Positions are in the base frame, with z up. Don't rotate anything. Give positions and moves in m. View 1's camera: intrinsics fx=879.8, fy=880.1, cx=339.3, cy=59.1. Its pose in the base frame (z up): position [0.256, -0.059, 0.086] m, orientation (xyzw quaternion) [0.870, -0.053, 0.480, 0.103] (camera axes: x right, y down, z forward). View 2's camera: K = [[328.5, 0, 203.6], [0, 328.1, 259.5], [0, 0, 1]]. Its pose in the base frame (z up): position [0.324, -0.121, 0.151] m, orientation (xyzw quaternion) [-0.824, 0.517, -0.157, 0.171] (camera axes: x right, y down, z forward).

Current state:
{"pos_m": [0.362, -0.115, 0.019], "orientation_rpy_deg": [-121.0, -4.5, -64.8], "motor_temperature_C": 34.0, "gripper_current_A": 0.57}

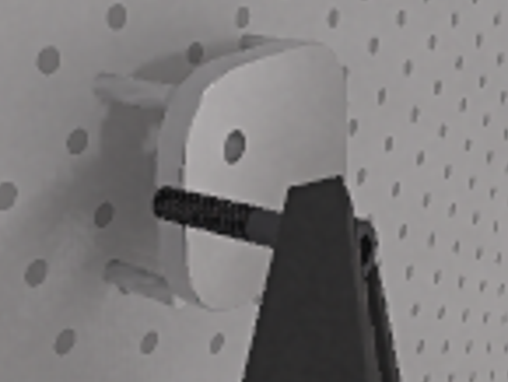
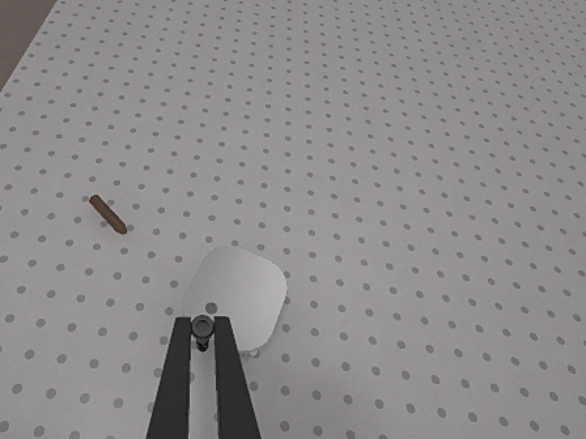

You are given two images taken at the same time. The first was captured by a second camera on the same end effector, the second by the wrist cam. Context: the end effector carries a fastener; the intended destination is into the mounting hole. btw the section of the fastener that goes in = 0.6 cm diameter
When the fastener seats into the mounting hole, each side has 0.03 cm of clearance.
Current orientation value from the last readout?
[-121.0, -4.5, -64.8]
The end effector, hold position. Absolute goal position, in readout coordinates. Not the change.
[0.362, -0.115, 0.019]
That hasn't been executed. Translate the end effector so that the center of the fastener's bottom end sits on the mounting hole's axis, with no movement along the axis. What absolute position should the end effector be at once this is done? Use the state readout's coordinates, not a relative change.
[0.382, -0.111, 0.019]
